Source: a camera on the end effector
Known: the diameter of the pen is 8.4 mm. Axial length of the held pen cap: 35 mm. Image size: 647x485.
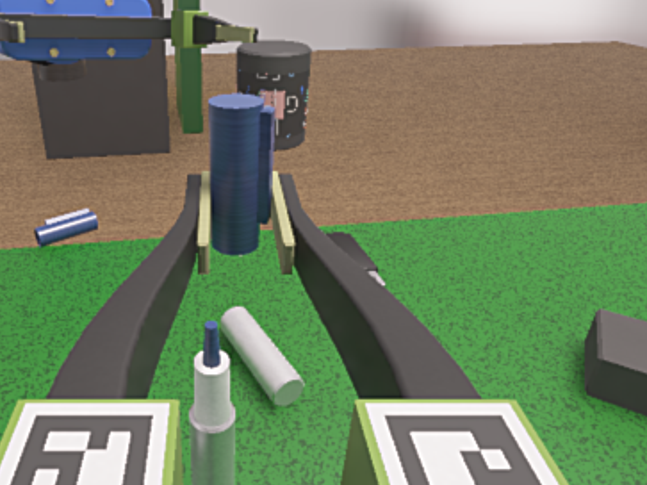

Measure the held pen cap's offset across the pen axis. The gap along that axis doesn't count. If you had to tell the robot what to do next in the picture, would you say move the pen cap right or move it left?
I'd say move it left.

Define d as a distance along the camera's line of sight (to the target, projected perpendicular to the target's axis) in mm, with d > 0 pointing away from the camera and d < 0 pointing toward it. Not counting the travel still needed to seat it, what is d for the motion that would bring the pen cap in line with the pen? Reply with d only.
-20.9

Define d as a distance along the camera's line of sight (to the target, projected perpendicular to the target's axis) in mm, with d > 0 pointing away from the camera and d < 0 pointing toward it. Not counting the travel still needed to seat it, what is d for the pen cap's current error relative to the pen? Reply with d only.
20.9

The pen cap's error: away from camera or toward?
Away from the camera.
